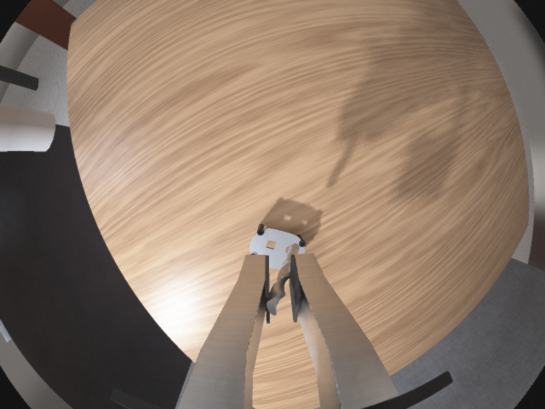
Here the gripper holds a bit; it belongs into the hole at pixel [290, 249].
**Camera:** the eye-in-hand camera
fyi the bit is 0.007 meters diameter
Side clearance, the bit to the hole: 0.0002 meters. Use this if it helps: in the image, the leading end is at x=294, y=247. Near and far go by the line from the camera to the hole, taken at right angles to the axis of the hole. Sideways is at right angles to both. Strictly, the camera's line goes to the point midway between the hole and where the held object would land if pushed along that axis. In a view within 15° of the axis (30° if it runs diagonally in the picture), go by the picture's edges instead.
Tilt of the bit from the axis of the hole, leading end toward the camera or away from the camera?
away

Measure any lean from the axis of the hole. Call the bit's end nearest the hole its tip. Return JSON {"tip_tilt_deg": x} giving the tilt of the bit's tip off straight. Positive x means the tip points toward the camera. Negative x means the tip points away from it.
{"tip_tilt_deg": -6}

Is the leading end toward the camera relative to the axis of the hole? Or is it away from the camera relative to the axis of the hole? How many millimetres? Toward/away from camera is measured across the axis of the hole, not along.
toward, 8 mm

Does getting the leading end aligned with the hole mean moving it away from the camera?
yes

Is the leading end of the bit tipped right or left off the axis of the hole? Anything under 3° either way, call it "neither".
right
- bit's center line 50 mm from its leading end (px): x=282, y=280
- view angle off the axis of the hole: 22°
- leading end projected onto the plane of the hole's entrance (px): x=291, y=239
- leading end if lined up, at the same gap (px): x=293, y=259
